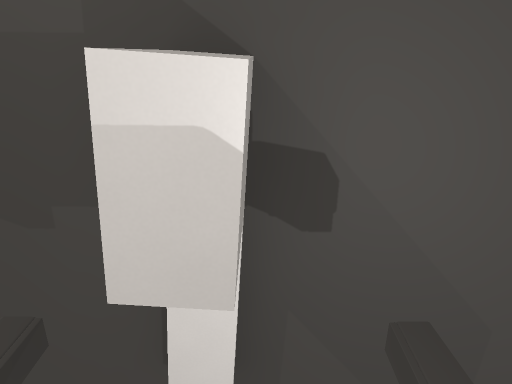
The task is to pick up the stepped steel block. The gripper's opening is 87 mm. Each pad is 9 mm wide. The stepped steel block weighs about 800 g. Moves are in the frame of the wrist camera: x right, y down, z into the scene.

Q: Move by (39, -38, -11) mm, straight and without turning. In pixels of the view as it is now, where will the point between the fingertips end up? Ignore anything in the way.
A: (382, 185)

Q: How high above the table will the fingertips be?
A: 44 mm

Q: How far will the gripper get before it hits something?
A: About 34 mm

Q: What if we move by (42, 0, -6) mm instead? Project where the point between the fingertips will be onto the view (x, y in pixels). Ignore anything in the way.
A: (386, 342)

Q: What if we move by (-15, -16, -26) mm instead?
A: (118, 299)

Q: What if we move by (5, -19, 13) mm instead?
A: (239, 251)

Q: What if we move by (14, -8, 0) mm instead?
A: (272, 301)
